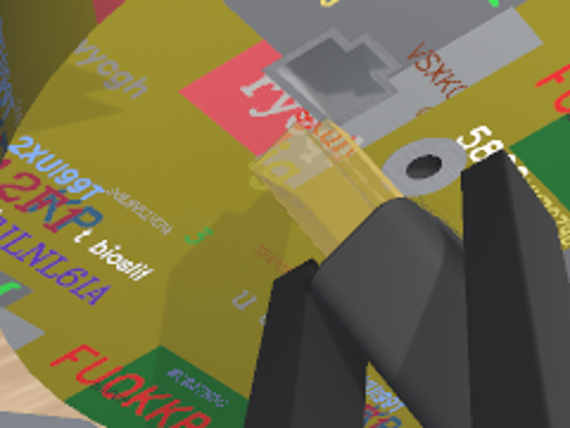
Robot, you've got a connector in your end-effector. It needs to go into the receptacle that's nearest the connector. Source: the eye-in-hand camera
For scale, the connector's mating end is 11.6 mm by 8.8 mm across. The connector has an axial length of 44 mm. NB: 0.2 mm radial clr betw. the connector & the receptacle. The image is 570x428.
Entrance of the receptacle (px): [331, 80]
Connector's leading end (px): [298, 160]
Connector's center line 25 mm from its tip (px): [439, 324]
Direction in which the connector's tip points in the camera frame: [-0.61, -0.62, 0.50]
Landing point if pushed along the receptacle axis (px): [283, 107]
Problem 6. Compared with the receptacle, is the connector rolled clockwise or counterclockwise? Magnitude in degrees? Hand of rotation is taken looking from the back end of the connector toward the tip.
Counterclockwise, 1 degree
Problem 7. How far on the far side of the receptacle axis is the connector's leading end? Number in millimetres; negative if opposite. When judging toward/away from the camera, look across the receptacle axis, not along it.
2.0
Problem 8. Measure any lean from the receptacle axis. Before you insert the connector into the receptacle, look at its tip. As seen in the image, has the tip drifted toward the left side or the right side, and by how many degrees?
The left side, 21 degrees
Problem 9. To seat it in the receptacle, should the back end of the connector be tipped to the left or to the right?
left
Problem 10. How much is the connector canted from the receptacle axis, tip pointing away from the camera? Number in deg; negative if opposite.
-4
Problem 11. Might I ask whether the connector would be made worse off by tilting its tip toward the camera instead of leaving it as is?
Yes
